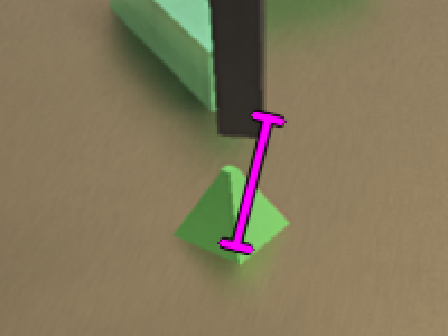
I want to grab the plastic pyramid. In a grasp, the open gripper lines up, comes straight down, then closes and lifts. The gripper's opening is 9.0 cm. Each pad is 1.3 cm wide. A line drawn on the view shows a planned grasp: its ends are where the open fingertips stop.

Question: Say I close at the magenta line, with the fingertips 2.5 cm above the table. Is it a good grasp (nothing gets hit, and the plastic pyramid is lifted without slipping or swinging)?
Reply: No.
